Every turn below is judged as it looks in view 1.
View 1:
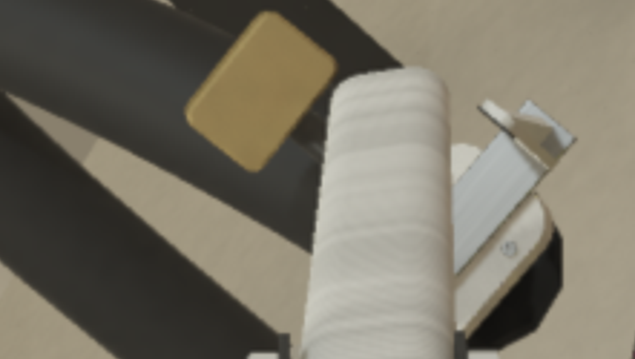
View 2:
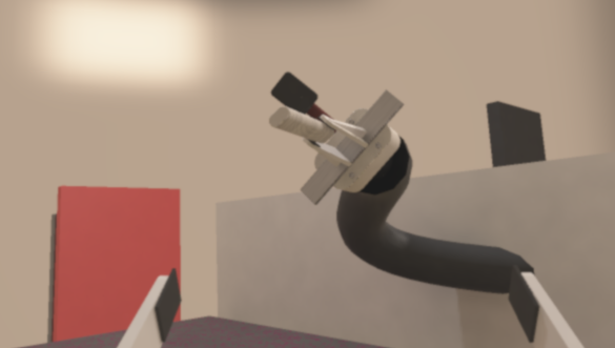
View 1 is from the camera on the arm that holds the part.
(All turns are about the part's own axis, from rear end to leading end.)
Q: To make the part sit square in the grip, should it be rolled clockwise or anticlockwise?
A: Clockwise
